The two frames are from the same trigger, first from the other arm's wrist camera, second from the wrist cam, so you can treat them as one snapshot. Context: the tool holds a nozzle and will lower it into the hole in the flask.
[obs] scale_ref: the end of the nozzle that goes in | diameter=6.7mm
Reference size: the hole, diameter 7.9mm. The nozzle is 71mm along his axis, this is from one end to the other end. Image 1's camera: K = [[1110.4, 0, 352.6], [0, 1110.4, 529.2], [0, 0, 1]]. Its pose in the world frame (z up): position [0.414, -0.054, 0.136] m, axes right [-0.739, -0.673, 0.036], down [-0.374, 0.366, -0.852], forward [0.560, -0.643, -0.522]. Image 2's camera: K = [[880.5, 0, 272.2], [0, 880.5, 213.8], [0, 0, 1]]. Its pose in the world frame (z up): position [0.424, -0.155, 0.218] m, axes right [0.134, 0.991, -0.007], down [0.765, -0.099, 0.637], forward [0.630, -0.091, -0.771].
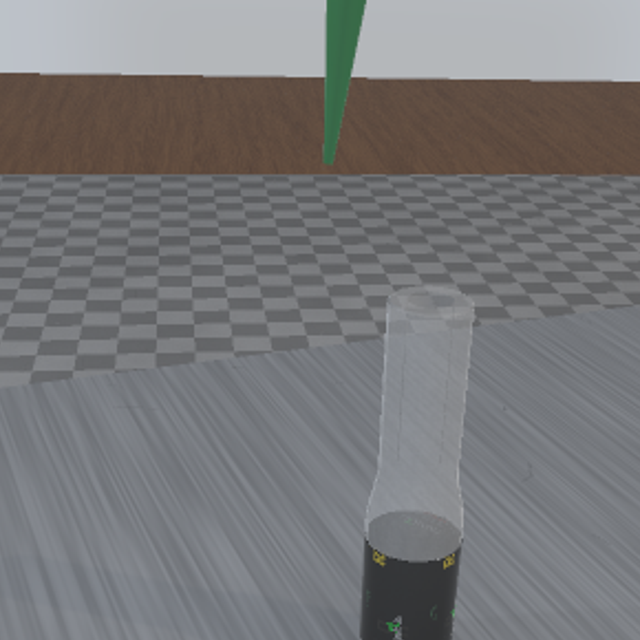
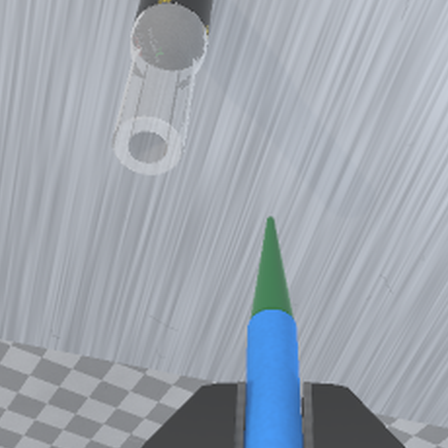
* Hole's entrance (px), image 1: x=431, y=299
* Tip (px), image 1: x=328, y=162
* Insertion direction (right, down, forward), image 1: [-0.04, 0.85, 0.52]
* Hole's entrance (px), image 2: x=147, y=147
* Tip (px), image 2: x=270, y=219
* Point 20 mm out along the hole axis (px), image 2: x=134, y=210
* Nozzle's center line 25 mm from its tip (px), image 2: x=271, y=304
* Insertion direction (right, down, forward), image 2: [0.01, -0.64, 0.77]
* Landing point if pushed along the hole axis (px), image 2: x=271, y=136
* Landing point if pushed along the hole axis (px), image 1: x=324, y=337
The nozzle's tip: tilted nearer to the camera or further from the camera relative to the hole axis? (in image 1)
Further
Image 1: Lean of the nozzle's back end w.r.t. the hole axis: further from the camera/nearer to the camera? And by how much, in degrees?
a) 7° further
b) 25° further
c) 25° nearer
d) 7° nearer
d
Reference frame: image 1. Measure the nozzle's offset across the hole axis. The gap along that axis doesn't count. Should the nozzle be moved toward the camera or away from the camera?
away from the camera
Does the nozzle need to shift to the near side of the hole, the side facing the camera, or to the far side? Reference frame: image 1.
far
